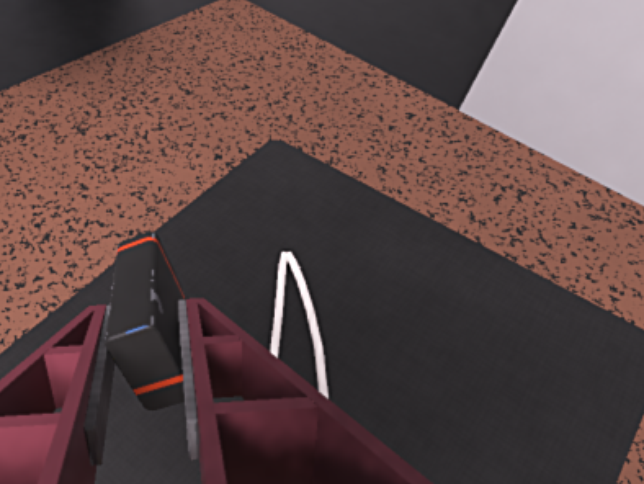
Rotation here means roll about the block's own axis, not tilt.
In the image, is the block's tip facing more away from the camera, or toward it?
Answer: Away
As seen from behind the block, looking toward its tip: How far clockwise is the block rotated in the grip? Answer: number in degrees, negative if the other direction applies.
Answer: -18.1
